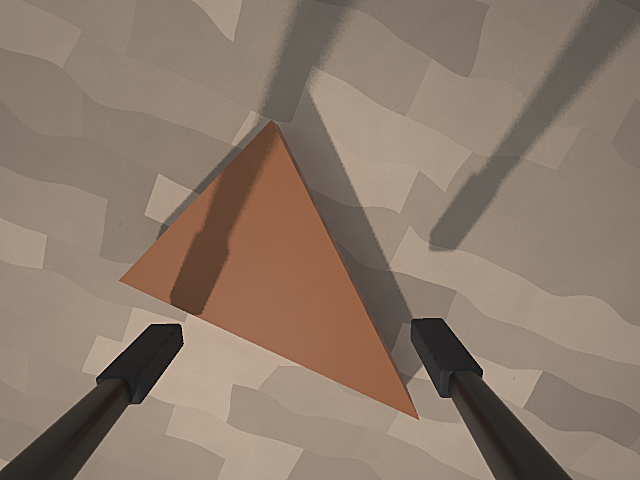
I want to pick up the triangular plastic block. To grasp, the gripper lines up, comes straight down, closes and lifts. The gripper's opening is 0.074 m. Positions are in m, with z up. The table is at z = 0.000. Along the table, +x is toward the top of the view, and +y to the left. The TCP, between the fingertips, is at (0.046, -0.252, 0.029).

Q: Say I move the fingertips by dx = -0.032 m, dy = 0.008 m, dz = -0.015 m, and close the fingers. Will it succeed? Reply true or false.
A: false
